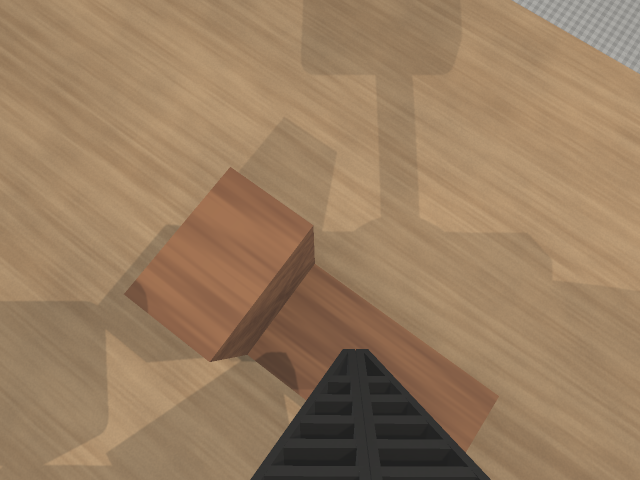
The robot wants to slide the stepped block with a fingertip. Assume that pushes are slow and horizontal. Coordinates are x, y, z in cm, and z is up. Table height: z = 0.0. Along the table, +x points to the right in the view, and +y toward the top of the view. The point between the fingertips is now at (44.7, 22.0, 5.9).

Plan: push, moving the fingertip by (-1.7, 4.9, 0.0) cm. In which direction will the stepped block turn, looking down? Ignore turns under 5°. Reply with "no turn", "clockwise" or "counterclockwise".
counterclockwise

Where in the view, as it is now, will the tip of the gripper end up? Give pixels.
(294, 190)

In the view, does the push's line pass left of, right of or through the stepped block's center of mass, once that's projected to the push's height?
Right of it
